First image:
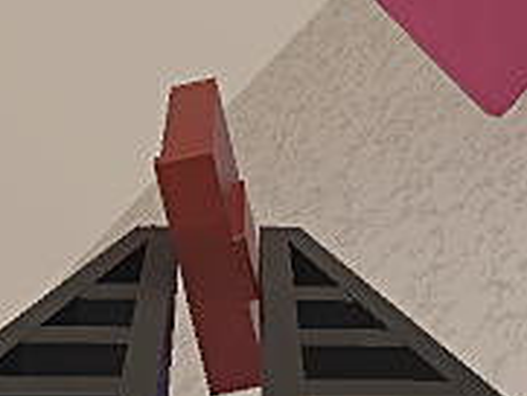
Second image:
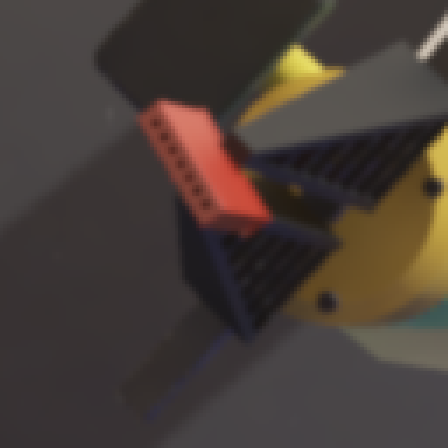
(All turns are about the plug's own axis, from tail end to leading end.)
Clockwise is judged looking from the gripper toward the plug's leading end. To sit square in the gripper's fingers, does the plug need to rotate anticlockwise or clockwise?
Clockwise

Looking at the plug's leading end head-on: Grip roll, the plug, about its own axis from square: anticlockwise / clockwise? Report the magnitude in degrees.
Clockwise, 13°

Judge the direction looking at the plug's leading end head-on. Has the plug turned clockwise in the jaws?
Yes

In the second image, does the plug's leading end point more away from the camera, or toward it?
Toward
